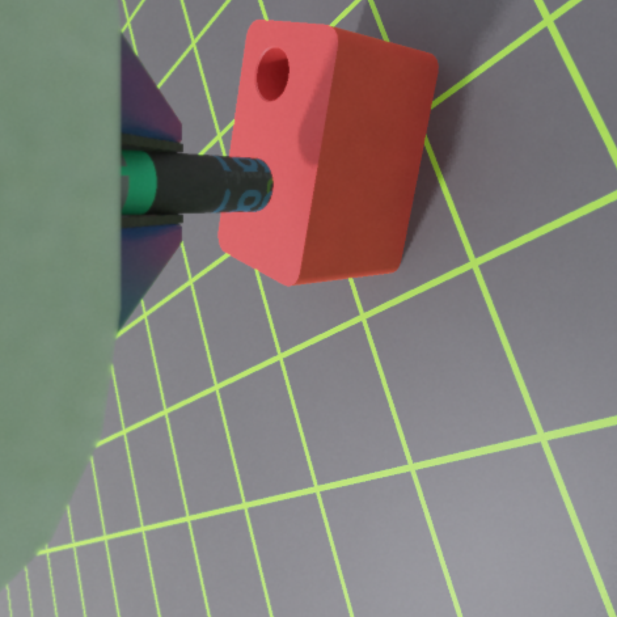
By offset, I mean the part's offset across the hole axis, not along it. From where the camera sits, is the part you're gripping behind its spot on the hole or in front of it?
In front
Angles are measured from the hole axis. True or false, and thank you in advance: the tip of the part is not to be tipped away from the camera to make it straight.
True
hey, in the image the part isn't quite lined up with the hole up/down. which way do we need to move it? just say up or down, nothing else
up
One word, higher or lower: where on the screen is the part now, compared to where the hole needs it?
lower
